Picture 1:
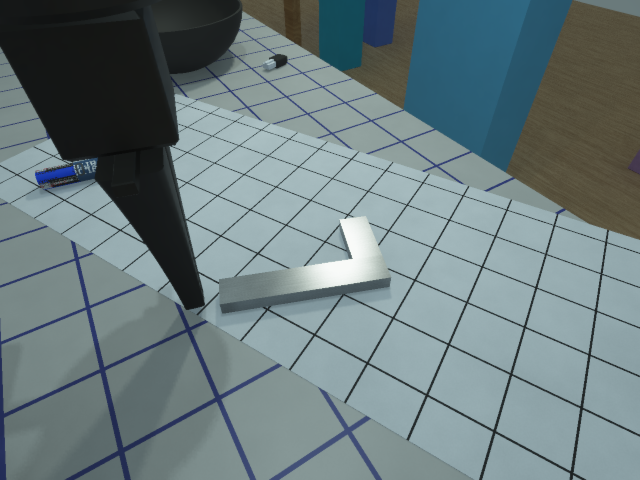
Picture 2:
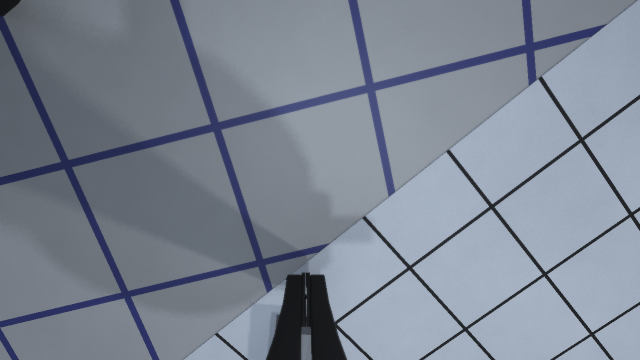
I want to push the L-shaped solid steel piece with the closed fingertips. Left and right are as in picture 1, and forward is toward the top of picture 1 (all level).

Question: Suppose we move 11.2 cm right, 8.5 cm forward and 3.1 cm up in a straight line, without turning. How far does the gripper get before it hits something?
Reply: About 1.2 cm
